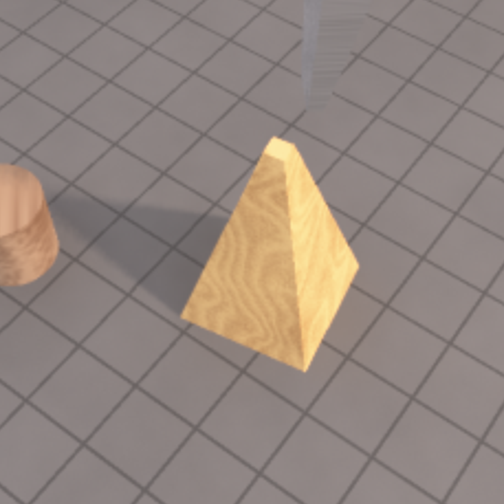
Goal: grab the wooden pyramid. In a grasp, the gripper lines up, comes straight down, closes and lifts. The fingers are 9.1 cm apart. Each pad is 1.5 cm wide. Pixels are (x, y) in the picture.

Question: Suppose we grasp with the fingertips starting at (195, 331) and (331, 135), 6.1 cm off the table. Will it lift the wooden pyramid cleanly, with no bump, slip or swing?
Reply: Yes.
